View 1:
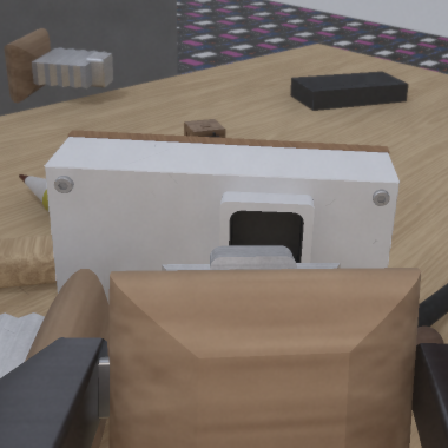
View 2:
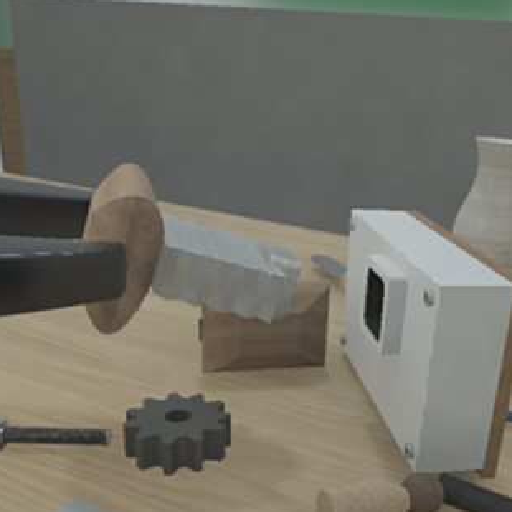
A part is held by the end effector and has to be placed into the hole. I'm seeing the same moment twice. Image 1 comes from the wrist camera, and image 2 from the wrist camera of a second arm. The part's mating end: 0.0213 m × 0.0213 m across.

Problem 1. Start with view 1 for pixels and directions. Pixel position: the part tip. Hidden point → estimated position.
x=250, y=284
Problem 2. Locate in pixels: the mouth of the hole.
x=265, y=243
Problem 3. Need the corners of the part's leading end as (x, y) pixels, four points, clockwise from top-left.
x=212, y=247, x=289, y=246, x=286, y=319, x=210, y=321
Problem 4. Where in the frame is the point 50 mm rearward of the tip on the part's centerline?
x=266, y=367
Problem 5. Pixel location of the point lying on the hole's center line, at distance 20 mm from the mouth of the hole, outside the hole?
x=264, y=279
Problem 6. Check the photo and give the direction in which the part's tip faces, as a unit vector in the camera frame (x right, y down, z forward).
[-0.20, -0.13, 0.97]
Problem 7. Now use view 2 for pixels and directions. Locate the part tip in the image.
x=286, y=284
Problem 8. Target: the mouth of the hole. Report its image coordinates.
x=373, y=303
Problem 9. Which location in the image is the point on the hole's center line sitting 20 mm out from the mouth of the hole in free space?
x=318, y=304
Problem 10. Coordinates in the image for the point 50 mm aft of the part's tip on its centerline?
x=137, y=245
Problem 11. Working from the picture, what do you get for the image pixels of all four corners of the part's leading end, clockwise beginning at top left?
x=288, y=249, x=303, y=265, x=283, y=321, x=270, y=301
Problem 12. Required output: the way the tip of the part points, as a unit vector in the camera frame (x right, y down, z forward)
[0.87, 0.20, 0.44]
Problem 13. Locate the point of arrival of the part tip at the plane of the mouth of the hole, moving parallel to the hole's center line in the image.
x=372, y=284
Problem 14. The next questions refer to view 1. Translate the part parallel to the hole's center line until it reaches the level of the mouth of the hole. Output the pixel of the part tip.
x=254, y=226
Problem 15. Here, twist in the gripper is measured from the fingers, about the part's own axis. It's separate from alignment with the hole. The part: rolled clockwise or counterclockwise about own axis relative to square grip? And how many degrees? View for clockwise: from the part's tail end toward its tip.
counterclockwise, 1°
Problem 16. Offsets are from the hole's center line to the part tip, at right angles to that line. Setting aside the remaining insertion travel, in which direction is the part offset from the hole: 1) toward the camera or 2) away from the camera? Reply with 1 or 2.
1
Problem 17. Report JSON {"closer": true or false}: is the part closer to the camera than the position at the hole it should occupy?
{"closer": true}
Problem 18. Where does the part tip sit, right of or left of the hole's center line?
left
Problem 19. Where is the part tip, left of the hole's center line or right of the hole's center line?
left
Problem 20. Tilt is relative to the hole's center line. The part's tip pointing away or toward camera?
away
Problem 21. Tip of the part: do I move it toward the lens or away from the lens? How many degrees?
Toward the lens, 16°
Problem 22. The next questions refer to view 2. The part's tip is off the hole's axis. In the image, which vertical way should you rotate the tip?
Up
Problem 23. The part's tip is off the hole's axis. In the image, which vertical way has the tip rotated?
Down
